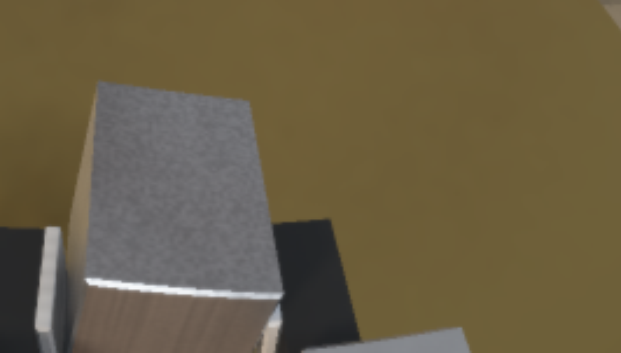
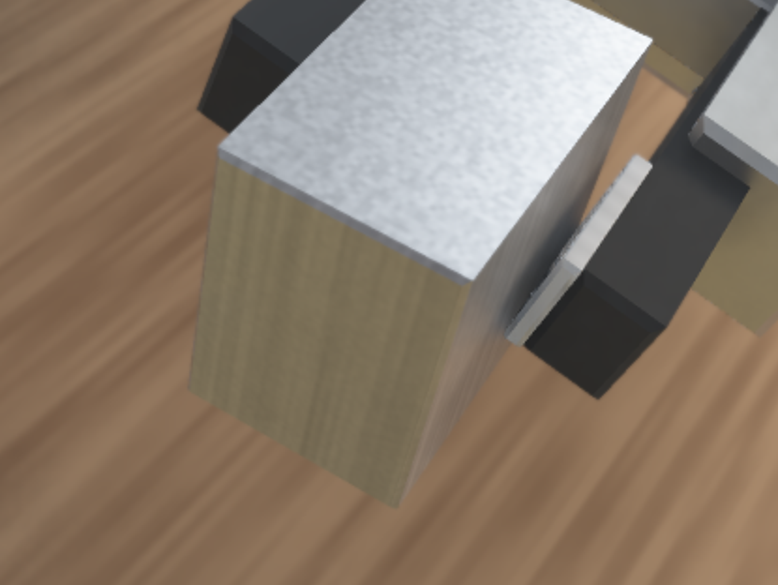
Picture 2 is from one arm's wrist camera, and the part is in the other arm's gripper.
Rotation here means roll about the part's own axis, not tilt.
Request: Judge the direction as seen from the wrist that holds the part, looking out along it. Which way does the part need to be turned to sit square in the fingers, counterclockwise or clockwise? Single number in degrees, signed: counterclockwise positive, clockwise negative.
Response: 11.9
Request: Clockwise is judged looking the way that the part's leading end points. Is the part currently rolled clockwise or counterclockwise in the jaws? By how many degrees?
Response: 11.9° clockwise
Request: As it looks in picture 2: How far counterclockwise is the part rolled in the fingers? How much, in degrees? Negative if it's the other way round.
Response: 11.9
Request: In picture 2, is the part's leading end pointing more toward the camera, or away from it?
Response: toward
